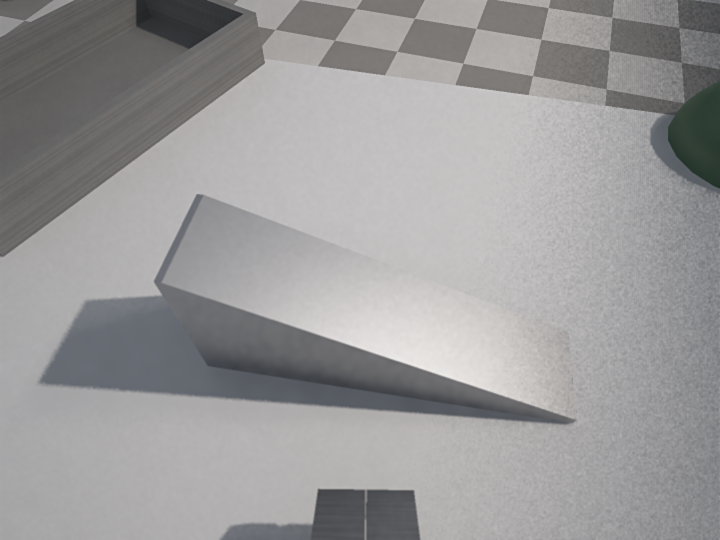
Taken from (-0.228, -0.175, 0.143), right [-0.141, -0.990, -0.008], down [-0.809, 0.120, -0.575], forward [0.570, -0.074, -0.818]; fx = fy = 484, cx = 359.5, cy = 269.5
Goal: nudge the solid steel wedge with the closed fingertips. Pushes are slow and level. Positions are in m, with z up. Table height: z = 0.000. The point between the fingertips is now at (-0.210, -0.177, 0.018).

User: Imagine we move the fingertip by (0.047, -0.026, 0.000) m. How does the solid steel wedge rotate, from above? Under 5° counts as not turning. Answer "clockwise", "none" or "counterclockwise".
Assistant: counterclockwise
